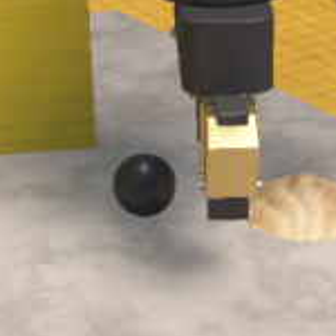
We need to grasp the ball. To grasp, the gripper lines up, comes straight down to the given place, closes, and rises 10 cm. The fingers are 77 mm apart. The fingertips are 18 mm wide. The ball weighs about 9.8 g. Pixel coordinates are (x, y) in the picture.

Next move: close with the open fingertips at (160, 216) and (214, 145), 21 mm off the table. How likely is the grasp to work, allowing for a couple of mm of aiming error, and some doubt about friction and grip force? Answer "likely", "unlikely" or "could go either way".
unlikely
